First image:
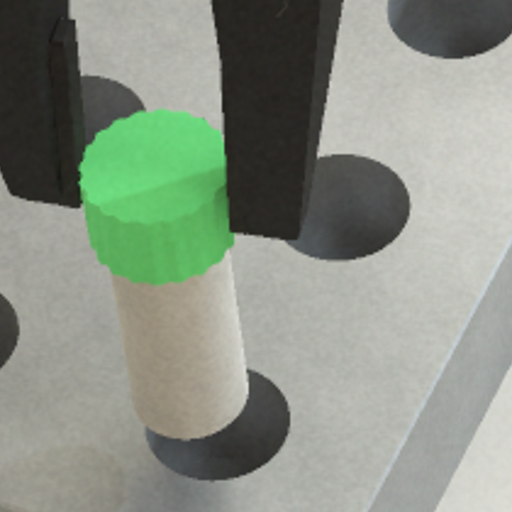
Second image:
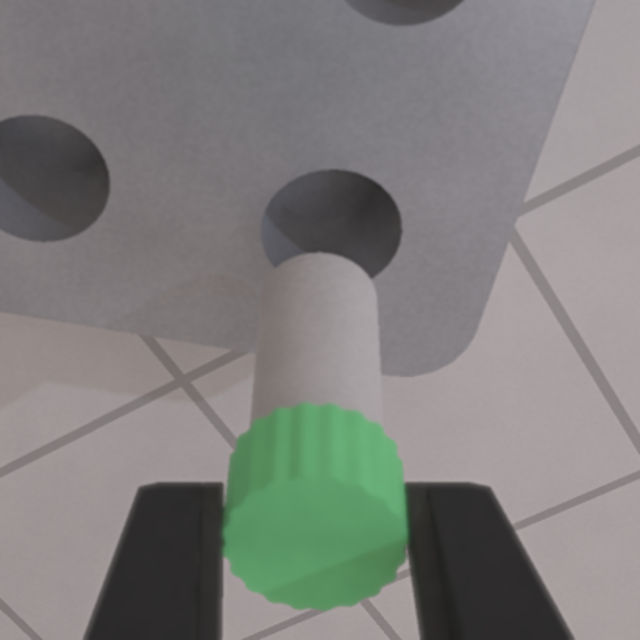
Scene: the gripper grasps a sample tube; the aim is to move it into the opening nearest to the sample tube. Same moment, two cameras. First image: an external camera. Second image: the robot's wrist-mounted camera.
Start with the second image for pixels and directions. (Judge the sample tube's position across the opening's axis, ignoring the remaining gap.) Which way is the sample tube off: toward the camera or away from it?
Away from the camera, 4 mm.
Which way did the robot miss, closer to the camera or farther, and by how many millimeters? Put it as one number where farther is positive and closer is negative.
+4 mm
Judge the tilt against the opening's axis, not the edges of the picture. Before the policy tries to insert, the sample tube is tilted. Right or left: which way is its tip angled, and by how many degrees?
Right, 3 degrees
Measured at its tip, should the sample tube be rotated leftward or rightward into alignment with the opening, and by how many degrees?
Leftward, 3°
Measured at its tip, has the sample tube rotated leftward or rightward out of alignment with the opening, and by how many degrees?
Rightward, 3°
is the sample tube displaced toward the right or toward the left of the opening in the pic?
toward the left
